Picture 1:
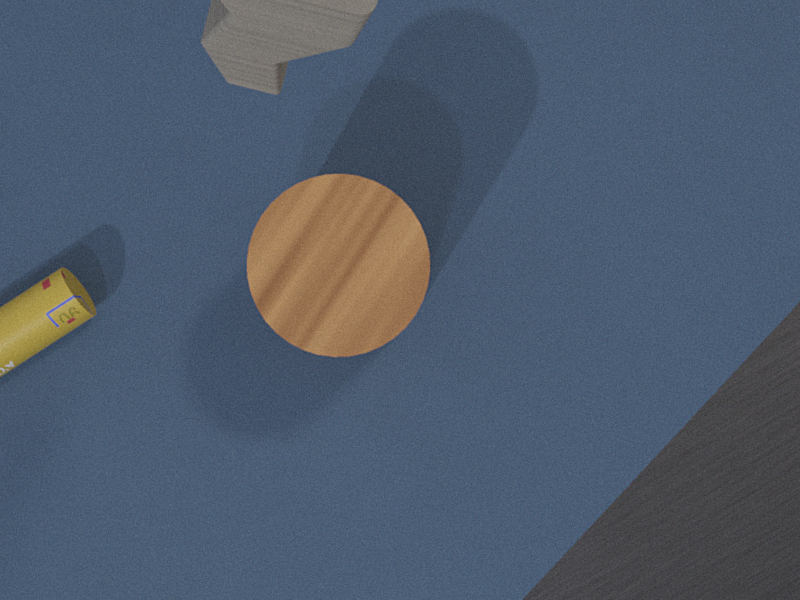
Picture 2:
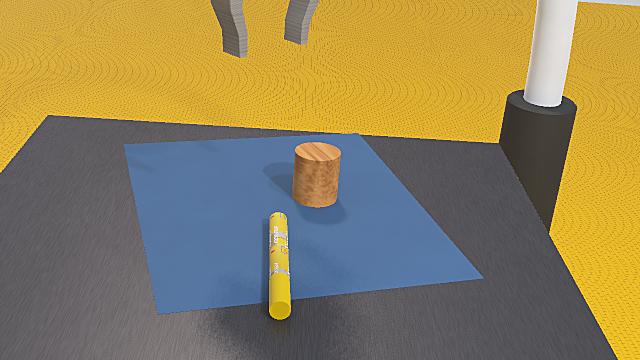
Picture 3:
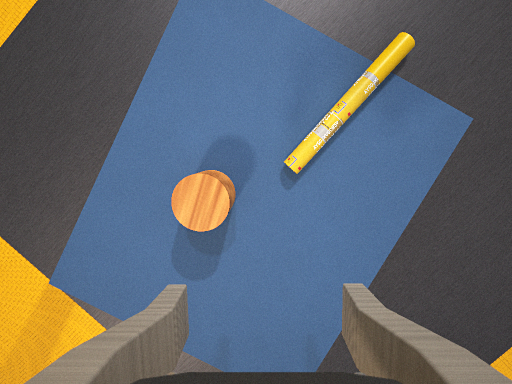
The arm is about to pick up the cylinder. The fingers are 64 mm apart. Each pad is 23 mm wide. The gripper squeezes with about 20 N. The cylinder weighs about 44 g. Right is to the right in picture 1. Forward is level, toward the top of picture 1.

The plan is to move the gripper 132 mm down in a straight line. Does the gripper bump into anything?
Yes
